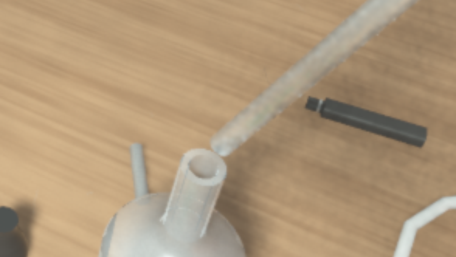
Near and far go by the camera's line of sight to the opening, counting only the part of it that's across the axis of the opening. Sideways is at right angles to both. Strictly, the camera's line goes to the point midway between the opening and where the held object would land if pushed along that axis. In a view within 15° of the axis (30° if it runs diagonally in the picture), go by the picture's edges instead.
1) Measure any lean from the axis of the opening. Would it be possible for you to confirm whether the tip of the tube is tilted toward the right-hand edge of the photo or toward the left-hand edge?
It is tilted toward the left-hand edge.
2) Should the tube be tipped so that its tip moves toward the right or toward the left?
Its tip should move toward the right.
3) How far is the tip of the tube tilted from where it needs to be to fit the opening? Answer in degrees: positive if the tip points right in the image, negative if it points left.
-19°
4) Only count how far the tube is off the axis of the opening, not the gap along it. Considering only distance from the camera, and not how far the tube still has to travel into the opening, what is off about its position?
It is too far from the camera
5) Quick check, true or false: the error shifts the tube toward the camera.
False
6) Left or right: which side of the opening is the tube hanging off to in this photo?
right
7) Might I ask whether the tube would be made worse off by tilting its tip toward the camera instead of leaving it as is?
No
